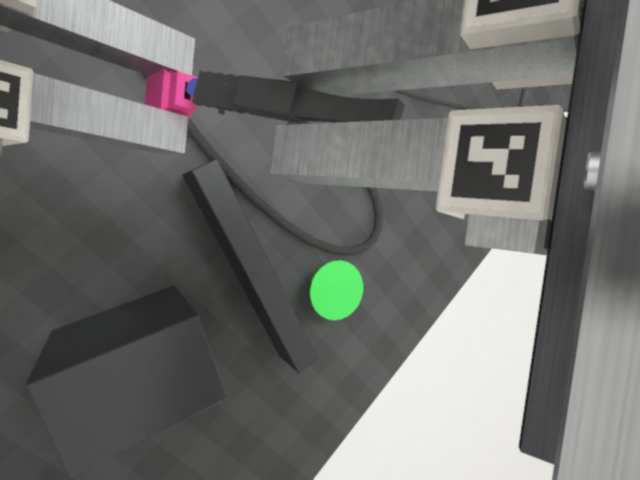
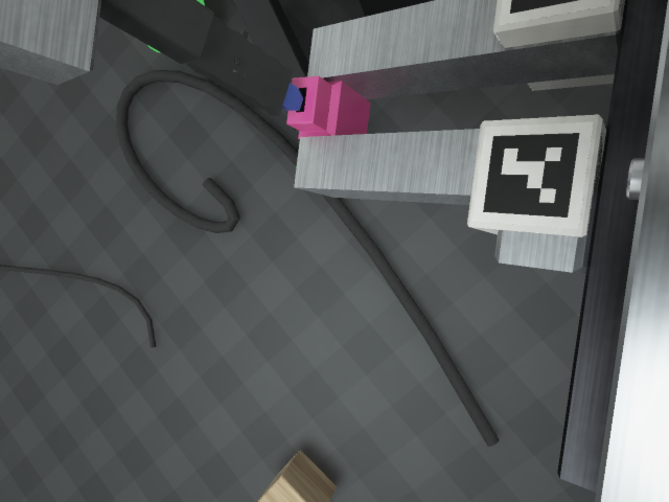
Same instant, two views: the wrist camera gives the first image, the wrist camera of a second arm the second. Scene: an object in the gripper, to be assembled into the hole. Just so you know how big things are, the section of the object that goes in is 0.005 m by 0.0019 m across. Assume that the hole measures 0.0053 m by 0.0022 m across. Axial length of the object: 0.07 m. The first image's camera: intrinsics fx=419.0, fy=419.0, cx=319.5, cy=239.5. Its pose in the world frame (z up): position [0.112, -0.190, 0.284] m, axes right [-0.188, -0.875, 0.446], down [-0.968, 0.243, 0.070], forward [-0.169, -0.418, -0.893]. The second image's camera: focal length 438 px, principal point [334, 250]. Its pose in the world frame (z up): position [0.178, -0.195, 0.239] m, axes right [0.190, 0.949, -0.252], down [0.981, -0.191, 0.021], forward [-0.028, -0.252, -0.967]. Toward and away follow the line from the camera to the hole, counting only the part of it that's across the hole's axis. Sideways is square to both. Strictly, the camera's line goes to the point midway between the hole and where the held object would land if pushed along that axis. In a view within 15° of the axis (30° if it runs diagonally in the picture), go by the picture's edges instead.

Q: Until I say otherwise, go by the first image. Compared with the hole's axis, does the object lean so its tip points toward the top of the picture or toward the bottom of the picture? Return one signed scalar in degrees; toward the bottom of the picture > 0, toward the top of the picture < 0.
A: -17.1

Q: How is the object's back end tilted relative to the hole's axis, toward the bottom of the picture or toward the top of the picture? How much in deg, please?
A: down, 17.1°

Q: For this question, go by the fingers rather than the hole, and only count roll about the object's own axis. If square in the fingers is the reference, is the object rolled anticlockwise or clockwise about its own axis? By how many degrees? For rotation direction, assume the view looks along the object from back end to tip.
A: clockwise, 1.7°

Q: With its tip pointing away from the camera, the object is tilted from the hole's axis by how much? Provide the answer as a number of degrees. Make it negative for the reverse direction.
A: -8.1

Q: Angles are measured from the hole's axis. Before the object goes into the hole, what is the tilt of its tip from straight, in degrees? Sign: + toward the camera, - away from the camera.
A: +8.1°
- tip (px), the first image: [188, 86]
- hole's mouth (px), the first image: [187, 90]
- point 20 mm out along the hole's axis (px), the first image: [219, 79]
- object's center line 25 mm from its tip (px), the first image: [248, 95]
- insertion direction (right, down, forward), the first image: [-0.66, -0.11, 0.74]
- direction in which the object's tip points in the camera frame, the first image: [-0.81, -0.29, 0.51]
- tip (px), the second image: [299, 104]
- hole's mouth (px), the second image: [301, 99]
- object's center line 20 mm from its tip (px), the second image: [219, 53]
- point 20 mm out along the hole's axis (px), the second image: [237, 61]
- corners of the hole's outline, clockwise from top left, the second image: [298, 87], [307, 87], [304, 112], [295, 112]
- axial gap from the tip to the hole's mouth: 0.5 mm
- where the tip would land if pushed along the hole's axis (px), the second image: [301, 105]
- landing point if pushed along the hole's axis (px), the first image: [187, 86]
